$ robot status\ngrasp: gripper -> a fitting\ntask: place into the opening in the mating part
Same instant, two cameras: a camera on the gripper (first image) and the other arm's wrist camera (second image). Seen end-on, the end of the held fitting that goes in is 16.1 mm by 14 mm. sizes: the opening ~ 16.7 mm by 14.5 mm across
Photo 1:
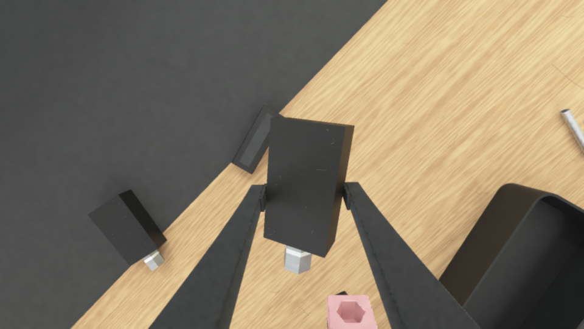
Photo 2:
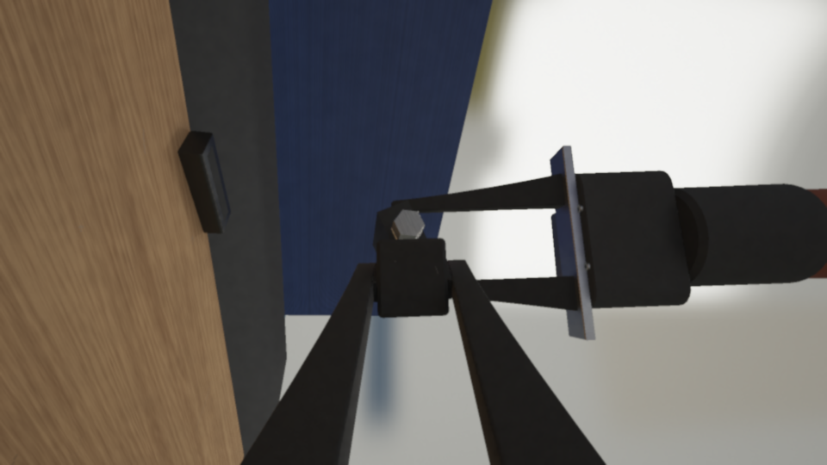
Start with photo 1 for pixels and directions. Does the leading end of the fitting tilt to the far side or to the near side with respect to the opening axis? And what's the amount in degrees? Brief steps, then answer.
If it were straight, the fitting would be seen about 48° from end-on
It's seen about 56° from end-on
Its rear end leans 56 - 48 = 8° to the far side, so its leading end points to the near side
=> near side, 8°
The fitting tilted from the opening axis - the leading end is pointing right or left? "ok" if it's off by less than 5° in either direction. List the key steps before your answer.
Leading end at (296, 265)
50 mm back along its center line: (306, 179)
If it were straight, that would be at (292, 183)
The difference has a component of 12.8 px right
At about 1.98 px/mm, that's 12.8 / 1.98 = 6.5 mm
Its rear end leans asin(6.5 / 50) = 7° that way, so its leading end points left
=> left
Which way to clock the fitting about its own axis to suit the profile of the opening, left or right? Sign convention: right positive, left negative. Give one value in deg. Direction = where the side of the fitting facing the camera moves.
23
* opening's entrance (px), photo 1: (350, 310)
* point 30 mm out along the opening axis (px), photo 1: (352, 270)
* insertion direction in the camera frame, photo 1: [0.05, 0.94, 0.34]
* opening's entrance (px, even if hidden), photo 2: (412, 280)
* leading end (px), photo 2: (409, 222)
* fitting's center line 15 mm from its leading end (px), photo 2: (406, 232)
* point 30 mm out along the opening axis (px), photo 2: (412, 284)
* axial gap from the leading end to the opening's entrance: 33.7 mm
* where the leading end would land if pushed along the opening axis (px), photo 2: (408, 205)
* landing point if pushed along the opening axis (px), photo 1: (298, 310)
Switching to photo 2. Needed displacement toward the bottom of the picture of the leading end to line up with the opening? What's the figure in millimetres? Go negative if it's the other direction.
30.9
